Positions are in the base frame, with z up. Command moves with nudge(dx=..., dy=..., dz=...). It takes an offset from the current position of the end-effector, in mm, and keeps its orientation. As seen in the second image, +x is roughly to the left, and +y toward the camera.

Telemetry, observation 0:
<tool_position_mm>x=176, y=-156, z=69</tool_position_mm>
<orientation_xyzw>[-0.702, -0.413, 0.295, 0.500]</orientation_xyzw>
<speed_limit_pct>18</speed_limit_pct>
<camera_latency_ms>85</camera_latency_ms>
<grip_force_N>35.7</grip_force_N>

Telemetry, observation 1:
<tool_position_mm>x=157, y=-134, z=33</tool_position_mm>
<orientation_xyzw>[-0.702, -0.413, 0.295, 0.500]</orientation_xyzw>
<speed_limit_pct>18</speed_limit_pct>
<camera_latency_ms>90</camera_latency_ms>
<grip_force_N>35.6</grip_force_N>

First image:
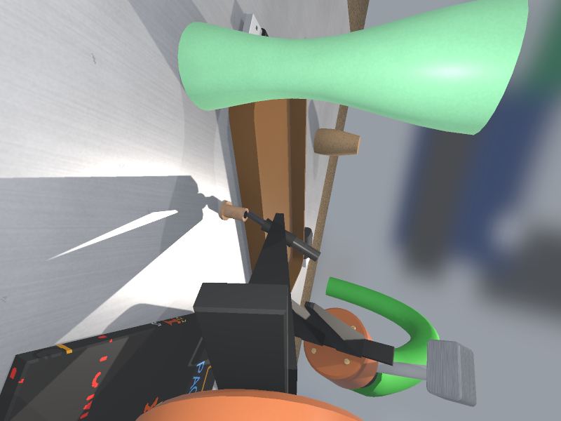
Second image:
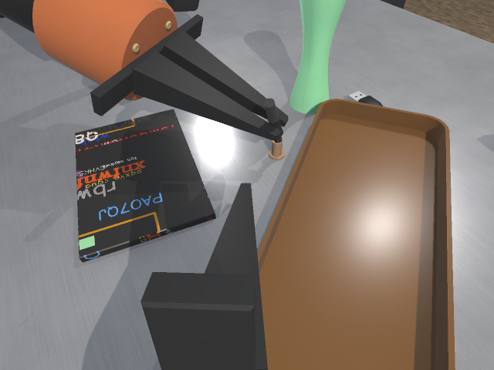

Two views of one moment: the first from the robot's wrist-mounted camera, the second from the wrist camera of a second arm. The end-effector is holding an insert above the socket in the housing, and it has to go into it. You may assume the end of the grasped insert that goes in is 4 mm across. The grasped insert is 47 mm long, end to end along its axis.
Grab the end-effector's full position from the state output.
x=157, y=-134, z=33

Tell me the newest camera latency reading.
90 ms

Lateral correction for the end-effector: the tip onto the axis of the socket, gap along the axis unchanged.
nudge(dx=1, dy=-1, dz=0)
